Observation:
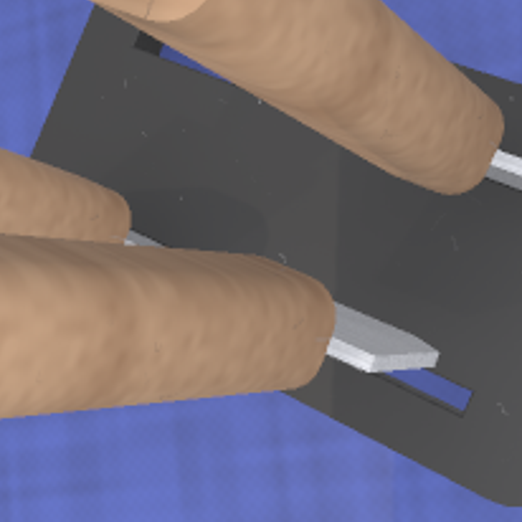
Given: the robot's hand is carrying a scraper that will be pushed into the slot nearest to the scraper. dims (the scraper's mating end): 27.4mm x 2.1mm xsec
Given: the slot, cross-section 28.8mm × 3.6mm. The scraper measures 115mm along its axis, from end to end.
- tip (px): (370, 320)
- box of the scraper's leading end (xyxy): [326, 299, 415, 343]
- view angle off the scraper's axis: 22°
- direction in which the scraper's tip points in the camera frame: [0.58, 0.08, 0.81]
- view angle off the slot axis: 20°
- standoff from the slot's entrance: 3.6 mm
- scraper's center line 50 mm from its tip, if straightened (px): (217, 277)
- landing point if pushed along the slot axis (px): (378, 323)

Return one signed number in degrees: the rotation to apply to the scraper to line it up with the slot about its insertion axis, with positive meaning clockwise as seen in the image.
2

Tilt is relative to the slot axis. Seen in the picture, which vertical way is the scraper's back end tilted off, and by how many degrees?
Down, 6°

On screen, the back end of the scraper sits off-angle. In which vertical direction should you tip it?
Up

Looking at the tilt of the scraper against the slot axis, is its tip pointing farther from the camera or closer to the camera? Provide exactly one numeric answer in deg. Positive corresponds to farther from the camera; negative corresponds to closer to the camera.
-1

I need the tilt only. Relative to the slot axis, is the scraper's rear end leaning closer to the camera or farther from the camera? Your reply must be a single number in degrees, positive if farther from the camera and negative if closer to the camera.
1

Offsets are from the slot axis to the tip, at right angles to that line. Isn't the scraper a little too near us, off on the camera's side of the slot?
No

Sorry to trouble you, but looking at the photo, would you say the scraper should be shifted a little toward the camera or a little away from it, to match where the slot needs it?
toward
